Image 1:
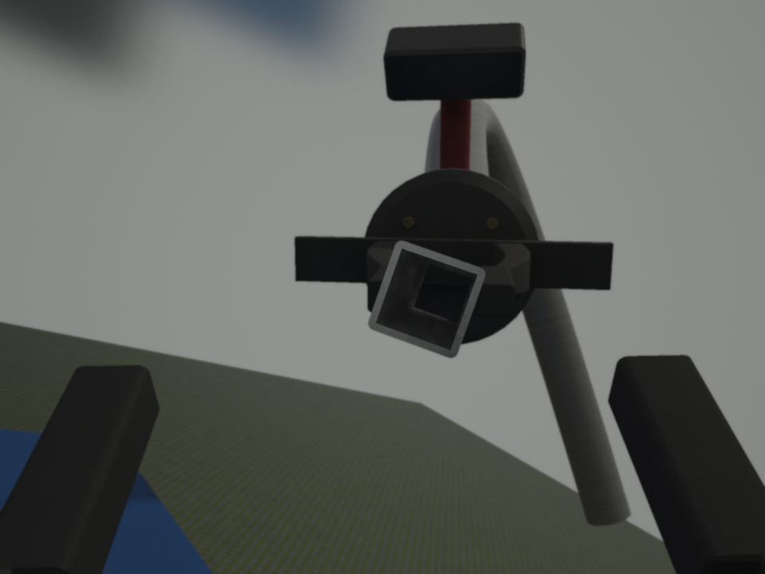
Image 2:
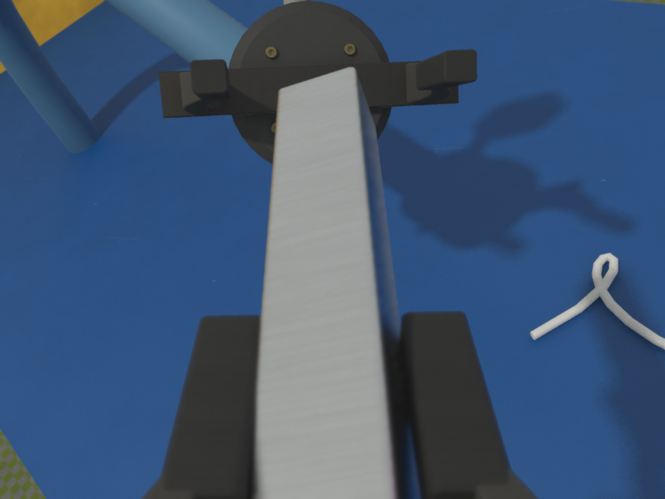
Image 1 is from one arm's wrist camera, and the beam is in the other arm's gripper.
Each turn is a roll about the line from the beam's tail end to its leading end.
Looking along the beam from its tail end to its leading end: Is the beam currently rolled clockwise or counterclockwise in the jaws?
counterclockwise
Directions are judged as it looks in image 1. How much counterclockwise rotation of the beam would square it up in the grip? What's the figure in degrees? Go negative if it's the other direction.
18
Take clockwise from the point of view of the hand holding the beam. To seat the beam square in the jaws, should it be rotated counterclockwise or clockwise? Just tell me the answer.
clockwise
